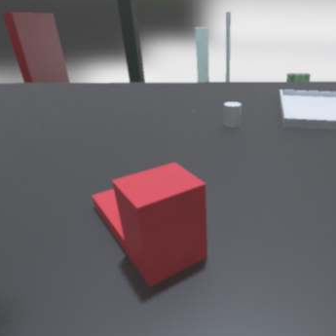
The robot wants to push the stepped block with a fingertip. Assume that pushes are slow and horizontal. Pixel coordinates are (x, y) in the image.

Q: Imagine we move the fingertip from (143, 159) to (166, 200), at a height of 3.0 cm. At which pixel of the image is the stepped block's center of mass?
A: (153, 218)

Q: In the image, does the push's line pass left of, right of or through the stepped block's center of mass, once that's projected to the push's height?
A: Right of it

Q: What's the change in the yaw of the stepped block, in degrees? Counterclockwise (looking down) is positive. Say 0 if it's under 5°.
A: -13
